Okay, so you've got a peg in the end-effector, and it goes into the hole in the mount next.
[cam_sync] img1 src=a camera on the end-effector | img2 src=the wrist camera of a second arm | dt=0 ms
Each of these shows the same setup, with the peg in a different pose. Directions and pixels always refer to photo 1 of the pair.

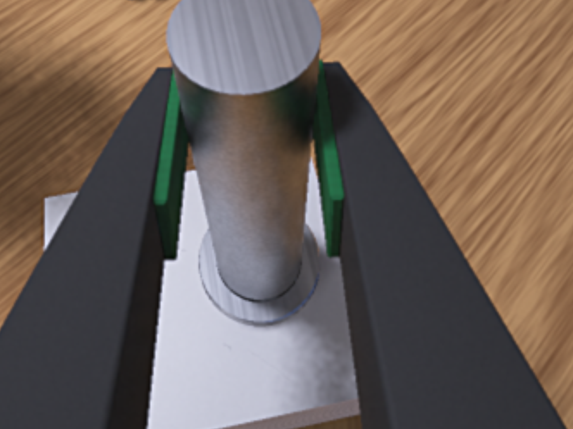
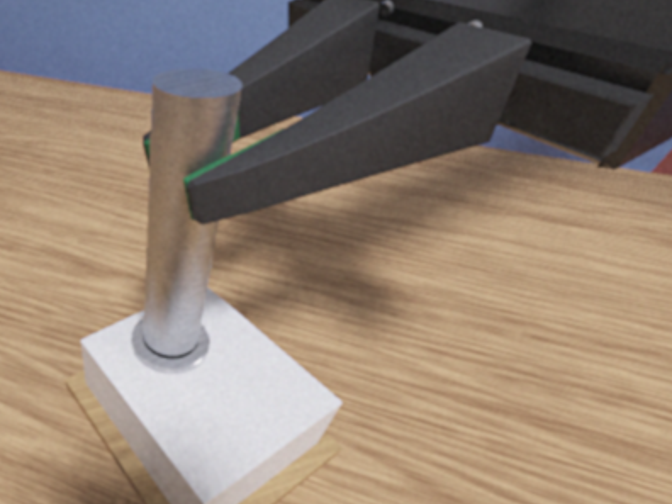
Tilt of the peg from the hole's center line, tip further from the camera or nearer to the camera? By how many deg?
0°
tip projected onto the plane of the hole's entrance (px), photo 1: (259, 257)

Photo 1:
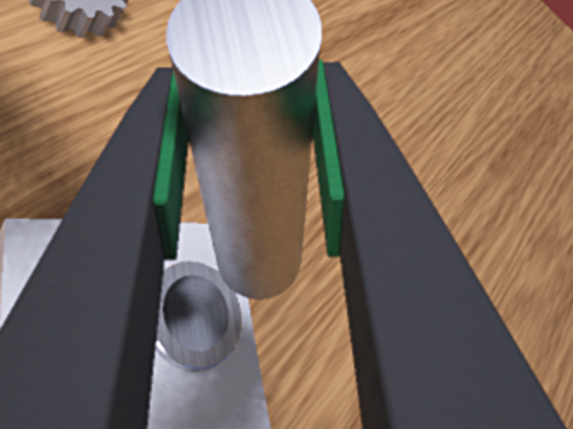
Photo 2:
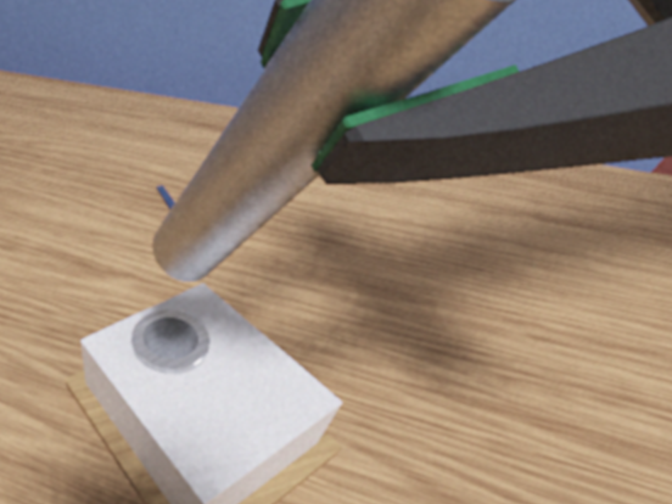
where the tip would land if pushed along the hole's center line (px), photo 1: (187, 310)
